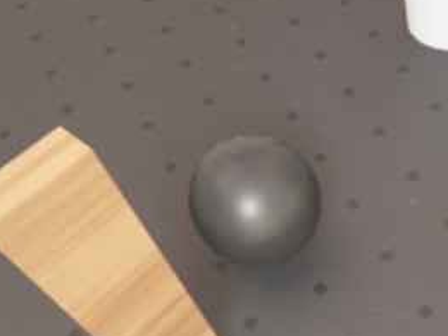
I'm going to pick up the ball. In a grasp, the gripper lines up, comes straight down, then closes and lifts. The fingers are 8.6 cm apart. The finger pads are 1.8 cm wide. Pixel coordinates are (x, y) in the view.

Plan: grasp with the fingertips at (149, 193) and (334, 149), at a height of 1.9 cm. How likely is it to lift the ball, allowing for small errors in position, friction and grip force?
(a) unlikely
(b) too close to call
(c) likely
a
